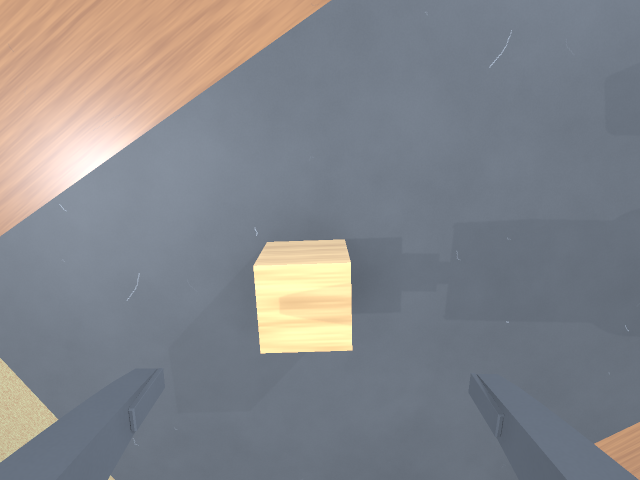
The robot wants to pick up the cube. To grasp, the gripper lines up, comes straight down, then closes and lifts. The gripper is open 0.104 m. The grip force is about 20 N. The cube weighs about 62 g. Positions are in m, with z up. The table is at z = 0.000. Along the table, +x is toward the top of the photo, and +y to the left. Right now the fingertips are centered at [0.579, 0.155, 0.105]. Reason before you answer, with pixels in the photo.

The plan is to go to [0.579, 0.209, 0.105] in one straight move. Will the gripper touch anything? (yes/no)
Path of the gripper's tip: [316, 380] to [157, 378]
Height above the table: 0.105 m to 0.105 m
Nothing is in the way.
Answer: no
